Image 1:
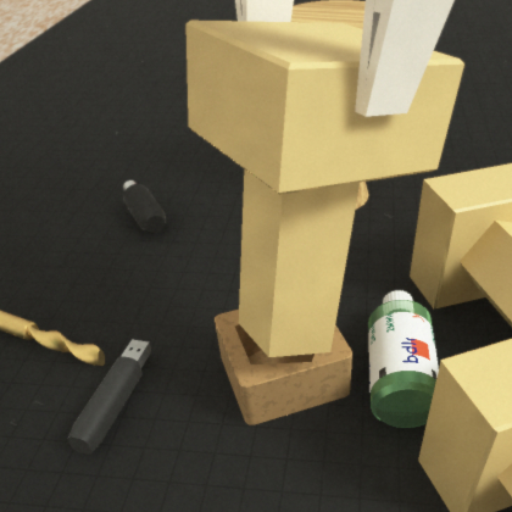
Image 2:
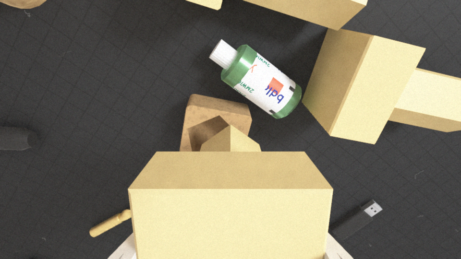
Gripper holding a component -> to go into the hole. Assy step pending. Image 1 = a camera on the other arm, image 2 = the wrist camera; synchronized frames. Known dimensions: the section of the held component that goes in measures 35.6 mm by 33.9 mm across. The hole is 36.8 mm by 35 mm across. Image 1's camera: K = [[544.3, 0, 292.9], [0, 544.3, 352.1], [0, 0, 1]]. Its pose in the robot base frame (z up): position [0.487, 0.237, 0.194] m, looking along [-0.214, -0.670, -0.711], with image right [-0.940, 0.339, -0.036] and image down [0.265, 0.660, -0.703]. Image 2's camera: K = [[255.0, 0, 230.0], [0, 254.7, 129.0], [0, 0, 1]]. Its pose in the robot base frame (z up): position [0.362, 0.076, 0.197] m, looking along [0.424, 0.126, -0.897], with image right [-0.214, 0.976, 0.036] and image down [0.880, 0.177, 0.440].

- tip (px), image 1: [289, 328]
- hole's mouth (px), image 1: [280, 334]
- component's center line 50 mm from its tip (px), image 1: [304, 197]
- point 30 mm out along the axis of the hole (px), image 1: [276, 273]
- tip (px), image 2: [230, 153]
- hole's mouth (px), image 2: [213, 141]
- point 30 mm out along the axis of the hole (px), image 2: [212, 166]
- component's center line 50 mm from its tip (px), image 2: [230, 194]
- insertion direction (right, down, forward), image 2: [-0.04, -0.44, 0.90]
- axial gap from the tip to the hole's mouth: 12 mm
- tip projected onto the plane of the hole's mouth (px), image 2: [229, 143]
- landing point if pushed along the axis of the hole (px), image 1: [290, 352]
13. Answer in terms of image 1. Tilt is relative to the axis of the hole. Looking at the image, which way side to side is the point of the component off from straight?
Left
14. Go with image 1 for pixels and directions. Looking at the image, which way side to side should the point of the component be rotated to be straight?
Right
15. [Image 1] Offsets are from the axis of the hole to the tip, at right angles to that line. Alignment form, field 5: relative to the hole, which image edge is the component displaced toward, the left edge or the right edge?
Right edge
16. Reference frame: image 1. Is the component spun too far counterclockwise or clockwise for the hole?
Counterclockwise
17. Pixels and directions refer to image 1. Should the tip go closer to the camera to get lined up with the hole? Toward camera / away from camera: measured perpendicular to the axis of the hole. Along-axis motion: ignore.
no
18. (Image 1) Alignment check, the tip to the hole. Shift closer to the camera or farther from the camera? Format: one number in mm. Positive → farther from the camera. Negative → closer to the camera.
10
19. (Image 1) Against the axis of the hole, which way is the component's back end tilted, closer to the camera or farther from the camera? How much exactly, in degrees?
farther, 7°
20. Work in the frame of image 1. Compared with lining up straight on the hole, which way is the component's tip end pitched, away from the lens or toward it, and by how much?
Toward the lens, 7°
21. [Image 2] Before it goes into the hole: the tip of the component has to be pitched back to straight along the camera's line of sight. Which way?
Toward the lens
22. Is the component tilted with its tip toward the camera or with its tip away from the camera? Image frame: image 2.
It's tilted 10° with its tip away from the camera.
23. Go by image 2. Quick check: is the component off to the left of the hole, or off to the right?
It's off to the right.
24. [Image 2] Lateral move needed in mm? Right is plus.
-11 mm
